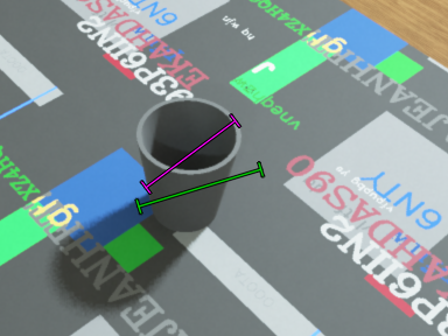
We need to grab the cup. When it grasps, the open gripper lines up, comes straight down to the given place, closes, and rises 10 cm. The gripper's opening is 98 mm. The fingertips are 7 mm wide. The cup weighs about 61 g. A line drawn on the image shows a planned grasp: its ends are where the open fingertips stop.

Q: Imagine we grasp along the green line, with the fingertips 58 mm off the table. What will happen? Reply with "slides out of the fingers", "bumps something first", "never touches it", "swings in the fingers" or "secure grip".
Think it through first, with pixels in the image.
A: Open fingertips: (138, 206) and (260, 169)
Way in: clear.
The fingers overlap it by 27 mm from their tips.
They meet a corner or a slope.
That's too steep for friction to hold.
Answer: slides out of the fingers
